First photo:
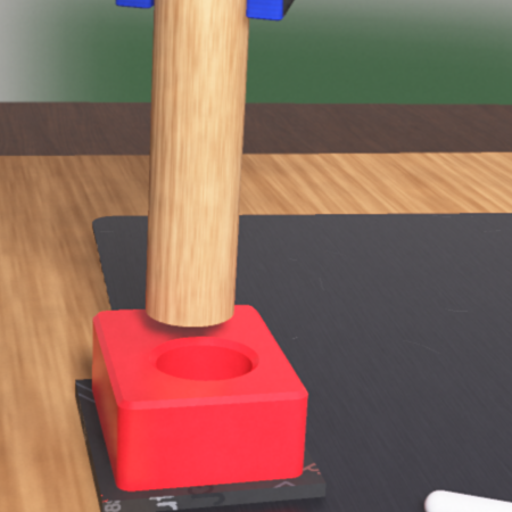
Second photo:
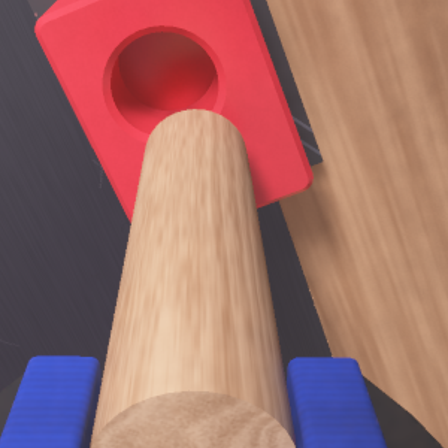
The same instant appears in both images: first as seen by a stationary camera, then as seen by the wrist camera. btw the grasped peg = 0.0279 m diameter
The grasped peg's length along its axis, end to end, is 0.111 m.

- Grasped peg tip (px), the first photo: (189, 310)
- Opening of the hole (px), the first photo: (204, 358)
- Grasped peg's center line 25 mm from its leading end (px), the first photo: (192, 234)
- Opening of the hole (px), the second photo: (164, 88)
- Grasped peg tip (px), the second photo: (195, 158)
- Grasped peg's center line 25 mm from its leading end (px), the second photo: (195, 197)
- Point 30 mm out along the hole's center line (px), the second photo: (159, 125)
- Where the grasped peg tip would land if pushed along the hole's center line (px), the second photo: (195, 147)
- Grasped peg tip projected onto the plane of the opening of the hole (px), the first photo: (189, 334)
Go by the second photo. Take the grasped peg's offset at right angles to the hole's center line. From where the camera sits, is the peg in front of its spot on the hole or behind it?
behind
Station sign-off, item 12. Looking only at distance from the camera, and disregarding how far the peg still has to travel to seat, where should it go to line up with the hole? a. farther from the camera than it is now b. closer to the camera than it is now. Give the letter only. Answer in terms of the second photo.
b
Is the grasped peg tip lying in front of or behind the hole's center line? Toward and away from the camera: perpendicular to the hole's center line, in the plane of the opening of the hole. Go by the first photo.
Behind
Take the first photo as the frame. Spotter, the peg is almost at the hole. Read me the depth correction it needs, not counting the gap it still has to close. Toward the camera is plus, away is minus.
+18.4 mm
